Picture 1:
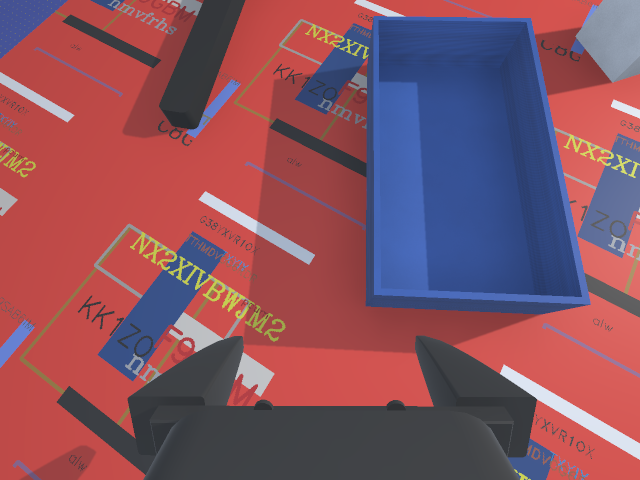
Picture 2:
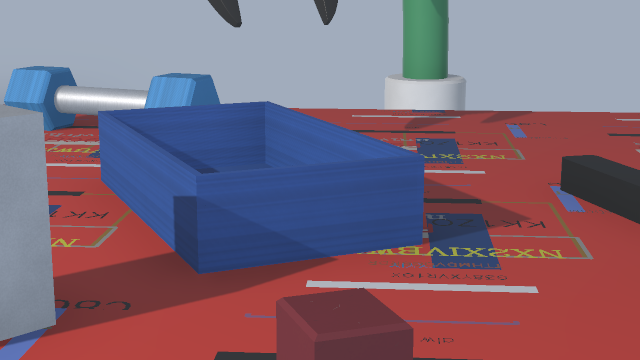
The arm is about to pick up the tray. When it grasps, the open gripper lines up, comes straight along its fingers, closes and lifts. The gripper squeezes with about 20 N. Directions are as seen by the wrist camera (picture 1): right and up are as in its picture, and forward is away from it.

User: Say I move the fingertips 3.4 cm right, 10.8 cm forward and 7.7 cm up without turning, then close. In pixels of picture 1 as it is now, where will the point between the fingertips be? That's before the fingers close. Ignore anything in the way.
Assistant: [371, 190]

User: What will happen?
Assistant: It's held firmly, and lifts cleanly.

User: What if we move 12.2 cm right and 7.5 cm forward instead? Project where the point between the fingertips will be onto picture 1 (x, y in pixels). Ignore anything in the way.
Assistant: [521, 306]

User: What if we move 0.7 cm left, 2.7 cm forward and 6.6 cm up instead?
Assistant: [312, 187]

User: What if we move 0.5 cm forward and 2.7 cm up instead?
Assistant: [328, 274]

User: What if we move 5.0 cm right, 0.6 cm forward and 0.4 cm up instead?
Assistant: [447, 328]

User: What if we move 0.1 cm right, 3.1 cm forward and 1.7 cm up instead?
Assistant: [330, 289]

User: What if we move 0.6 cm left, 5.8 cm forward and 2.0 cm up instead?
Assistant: [315, 276]

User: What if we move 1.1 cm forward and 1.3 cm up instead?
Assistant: [328, 305]
